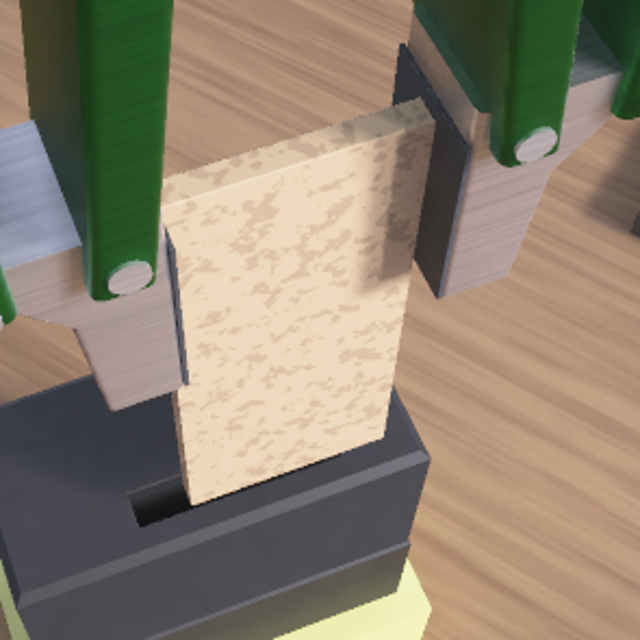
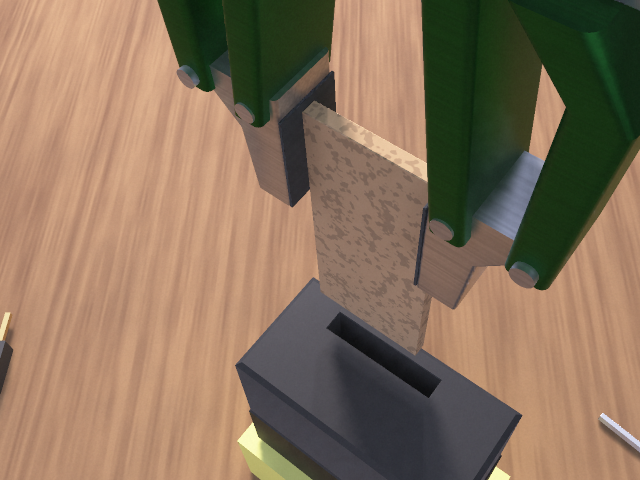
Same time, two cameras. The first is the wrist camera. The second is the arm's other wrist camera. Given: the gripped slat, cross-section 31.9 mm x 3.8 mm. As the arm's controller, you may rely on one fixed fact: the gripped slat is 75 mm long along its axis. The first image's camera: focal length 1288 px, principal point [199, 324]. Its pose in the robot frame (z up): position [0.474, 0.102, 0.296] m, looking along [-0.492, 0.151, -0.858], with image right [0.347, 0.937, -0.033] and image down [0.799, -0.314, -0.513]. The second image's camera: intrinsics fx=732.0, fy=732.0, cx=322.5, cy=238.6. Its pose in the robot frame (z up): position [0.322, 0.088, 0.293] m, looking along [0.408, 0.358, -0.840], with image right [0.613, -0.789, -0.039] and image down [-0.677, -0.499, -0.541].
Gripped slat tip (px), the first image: [283, 461]
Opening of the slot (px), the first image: [233, 474]
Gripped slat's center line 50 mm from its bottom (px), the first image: [288, 283]
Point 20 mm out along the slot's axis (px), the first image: [232, 418]
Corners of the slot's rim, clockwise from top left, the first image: [127, 494], [324, 424], [339, 455], [139, 527]
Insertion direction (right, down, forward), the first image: [0.03, 0.51, 0.86]
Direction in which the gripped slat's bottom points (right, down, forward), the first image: [0.05, 0.53, 0.85]
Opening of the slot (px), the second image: [382, 353]
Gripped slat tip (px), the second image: [370, 318]
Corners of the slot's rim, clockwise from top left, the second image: [340, 312], [441, 380], [428, 397], [327, 328]
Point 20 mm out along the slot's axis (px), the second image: [385, 321]
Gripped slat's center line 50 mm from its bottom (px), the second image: [373, 217]
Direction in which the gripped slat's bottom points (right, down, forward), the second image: [0.05, 0.53, 0.85]
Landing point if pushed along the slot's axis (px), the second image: [370, 329]
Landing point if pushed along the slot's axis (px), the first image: [282, 480]

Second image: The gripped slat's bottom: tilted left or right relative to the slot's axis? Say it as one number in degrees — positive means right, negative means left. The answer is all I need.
0.3

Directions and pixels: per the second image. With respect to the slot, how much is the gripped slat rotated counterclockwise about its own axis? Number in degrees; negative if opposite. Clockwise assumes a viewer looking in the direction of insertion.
-0.2

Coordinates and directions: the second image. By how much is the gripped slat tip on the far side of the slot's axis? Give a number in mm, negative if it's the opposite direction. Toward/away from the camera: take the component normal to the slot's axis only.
7.0

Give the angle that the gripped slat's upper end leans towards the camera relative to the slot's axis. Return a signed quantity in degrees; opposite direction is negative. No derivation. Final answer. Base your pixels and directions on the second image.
1.1

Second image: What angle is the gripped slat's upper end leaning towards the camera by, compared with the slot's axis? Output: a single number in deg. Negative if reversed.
1.1

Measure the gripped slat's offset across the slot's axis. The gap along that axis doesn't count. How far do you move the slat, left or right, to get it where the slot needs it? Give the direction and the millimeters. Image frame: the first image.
7.9 mm left

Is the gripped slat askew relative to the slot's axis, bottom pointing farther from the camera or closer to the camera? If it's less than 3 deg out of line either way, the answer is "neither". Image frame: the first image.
neither

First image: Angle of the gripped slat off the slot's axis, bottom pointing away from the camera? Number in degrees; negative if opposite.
-0.8
